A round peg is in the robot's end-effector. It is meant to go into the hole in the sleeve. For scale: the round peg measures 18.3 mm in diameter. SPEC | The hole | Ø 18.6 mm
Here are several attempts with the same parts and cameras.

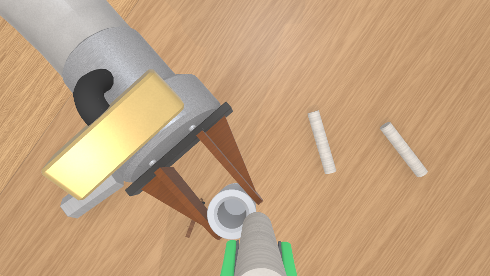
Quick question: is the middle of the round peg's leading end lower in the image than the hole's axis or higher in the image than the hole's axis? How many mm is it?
lower, 7.3 mm
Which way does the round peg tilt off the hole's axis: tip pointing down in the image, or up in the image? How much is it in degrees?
0 degrees

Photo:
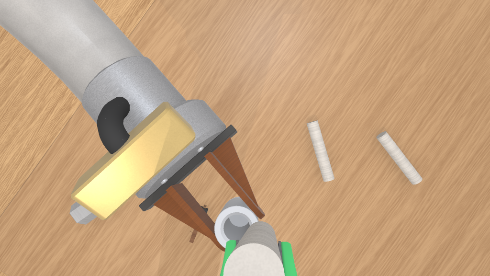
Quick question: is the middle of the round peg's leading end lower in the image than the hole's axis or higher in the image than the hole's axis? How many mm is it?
higher, 0.2 mm
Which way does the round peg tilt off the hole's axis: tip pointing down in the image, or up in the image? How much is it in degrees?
down, 8 degrees

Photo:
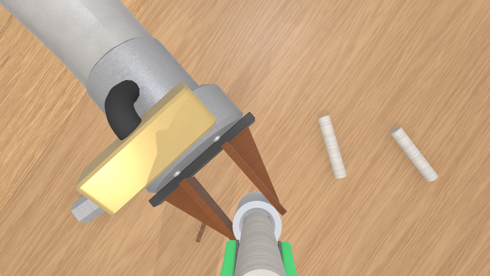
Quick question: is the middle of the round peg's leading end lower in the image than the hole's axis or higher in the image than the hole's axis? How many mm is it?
0.0 mm
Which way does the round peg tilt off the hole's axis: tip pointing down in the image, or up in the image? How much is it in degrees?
0 degrees

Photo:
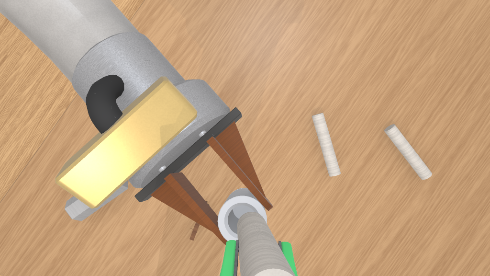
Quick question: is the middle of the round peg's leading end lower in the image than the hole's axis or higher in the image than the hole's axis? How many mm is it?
lower, 3.3 mm
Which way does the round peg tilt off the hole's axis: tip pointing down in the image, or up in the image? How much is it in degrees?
0 degrees

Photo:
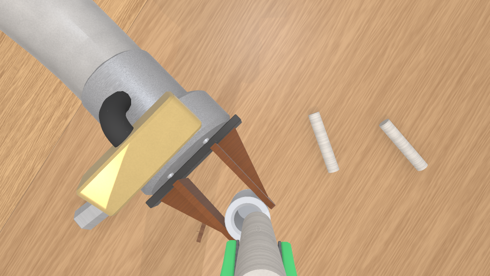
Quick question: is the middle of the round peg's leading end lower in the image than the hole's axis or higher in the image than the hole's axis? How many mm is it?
lower, 0.9 mm
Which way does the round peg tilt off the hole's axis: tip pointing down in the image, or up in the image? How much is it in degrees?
0 degrees

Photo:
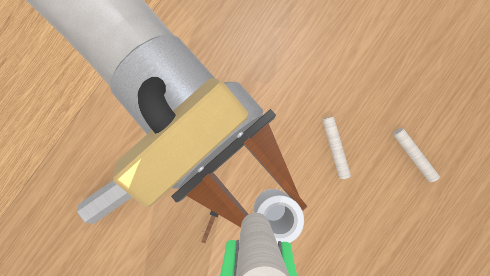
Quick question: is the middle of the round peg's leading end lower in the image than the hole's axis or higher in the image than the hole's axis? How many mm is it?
lower, 3.5 mm
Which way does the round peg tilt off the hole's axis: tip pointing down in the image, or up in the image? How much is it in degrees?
0 degrees

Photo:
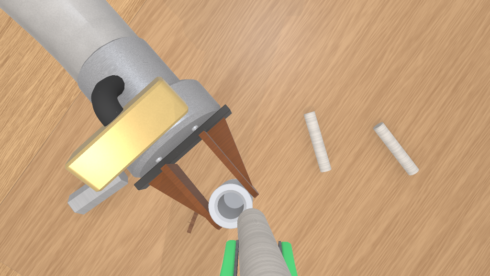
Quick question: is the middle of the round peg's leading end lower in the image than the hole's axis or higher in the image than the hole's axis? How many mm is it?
lower, 6.9 mm
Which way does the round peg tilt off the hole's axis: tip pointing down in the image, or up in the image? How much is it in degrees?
up, 3 degrees

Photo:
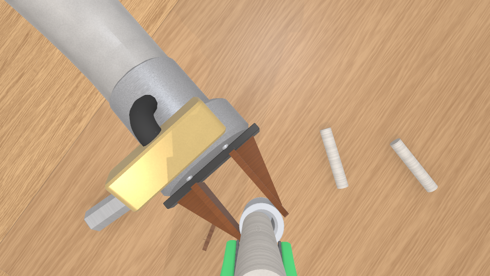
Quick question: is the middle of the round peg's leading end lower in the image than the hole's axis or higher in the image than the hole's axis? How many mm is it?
higher, 3.2 mm
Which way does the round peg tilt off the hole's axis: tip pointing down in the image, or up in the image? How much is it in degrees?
up, 3 degrees
